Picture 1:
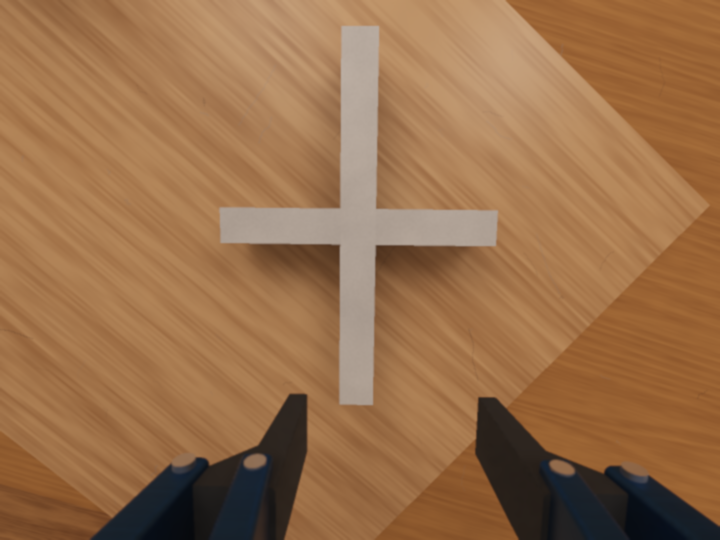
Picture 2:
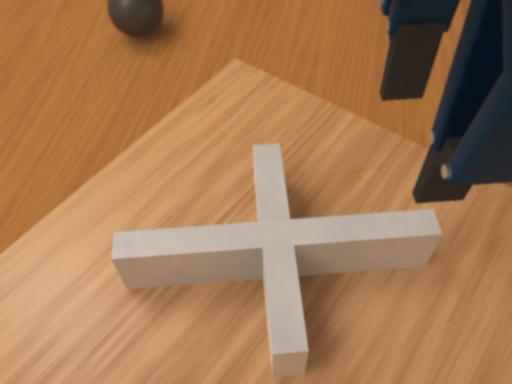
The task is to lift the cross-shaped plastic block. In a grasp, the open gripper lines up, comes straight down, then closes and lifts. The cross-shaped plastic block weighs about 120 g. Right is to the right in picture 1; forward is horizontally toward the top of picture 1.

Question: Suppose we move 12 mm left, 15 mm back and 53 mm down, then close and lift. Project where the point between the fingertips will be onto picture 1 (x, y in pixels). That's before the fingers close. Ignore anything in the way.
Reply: (357, 392)

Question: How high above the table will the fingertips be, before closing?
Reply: 27 mm

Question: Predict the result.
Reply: It's held firmly, and lifts cleanly.

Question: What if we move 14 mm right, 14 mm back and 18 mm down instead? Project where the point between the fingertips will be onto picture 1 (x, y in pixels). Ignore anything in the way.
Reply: (423, 433)

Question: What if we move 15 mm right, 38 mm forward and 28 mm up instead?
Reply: (468, 334)
